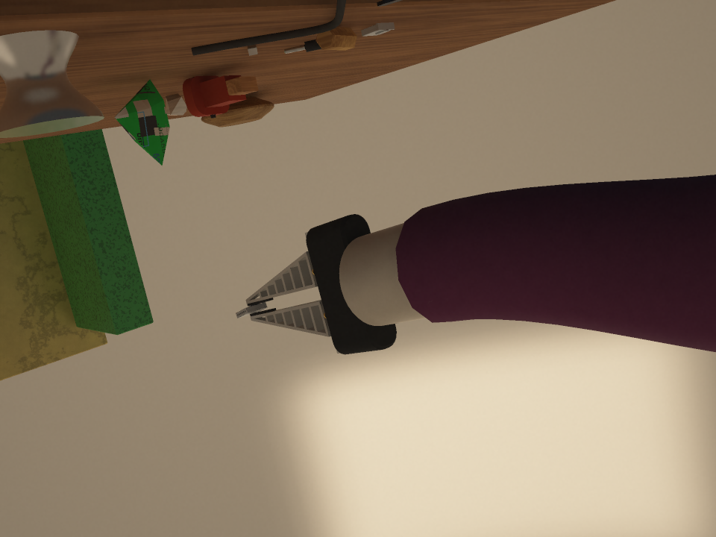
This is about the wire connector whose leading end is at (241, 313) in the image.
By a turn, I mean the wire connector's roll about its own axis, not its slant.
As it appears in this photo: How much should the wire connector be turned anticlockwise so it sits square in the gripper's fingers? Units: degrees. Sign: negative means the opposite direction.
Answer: -8.2
